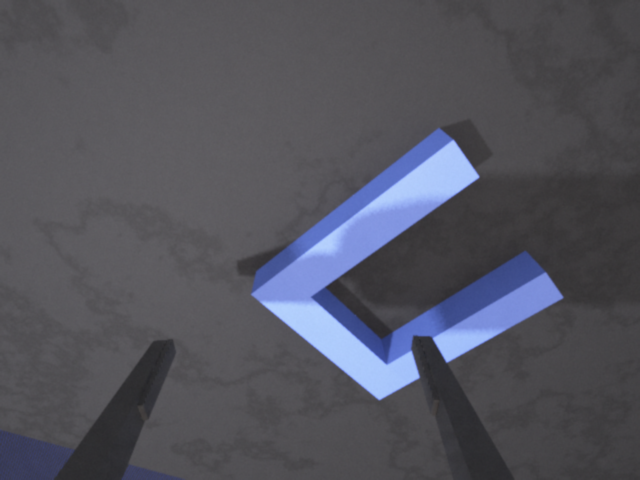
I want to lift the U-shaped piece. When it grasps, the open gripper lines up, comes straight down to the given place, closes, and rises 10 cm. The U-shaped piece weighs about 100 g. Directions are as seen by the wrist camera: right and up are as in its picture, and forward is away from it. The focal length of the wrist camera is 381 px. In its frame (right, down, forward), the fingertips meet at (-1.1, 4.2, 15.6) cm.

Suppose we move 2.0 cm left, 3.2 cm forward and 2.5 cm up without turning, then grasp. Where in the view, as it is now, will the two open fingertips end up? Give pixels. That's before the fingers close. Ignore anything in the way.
(158, 275) and (355, 272)

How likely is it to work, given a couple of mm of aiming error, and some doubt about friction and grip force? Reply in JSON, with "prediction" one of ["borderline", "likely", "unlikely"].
{"prediction": "likely"}

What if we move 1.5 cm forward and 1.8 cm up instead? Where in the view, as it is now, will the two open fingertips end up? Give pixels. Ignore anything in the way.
(187, 295) and (403, 292)

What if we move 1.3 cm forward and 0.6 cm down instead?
(186, 350) and (404, 346)

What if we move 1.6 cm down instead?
(175, 384) and (411, 380)

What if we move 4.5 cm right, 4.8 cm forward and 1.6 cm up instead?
(294, 291) and (475, 288)
